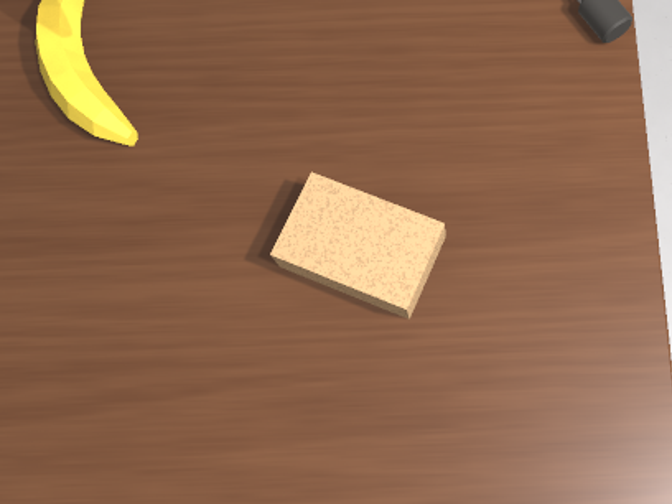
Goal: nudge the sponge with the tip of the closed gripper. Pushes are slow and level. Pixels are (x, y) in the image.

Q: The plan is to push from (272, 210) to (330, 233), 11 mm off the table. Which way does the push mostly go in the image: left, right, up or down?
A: right

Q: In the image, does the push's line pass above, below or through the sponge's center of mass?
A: Through it

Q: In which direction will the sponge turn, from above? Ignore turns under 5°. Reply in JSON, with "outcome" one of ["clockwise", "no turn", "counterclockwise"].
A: {"outcome": "no turn"}
